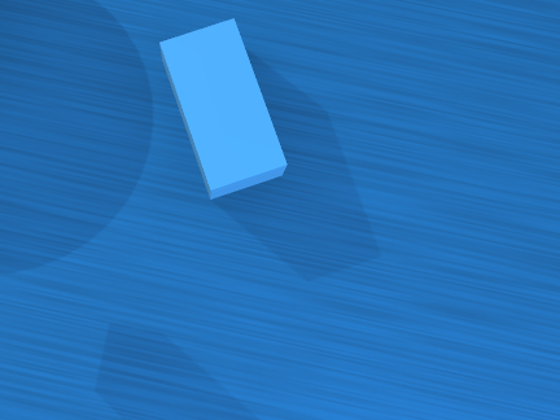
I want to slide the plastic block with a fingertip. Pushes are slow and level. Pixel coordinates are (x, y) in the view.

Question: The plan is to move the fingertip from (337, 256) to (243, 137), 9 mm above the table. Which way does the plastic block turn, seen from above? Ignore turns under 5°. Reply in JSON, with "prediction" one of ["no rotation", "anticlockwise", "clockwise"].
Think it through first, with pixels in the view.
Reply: In the view, it goes mostly up.
The center of mass is at (222, 110).
The push's line passes through the center of mass.
Pushing up, through the center of mass, slides it with almost no turn.
Answer: {"prediction": "no rotation"}
